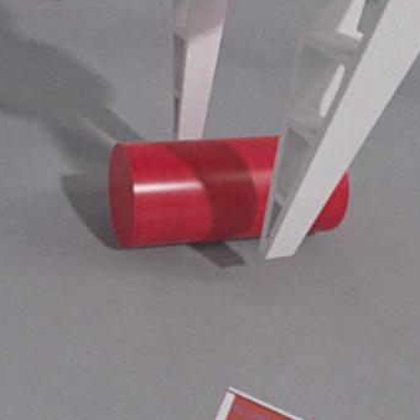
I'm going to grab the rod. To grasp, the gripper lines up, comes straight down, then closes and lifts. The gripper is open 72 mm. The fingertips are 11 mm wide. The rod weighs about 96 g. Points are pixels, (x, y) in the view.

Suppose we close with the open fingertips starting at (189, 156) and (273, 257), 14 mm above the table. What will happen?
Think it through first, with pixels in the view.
Way in: clear.
The fingers overlap it by 26 mm from their tips.
Width at the pads: 40 mm
Once gripped, the pads press on it about 5° from head-on.
Weight: about 96 g
Center of mass: (223, 188), 2 mm horizontally from the middle of where it's gripped
The pads can hold that.
Answer: It's held firmly, and lifts cleanly.
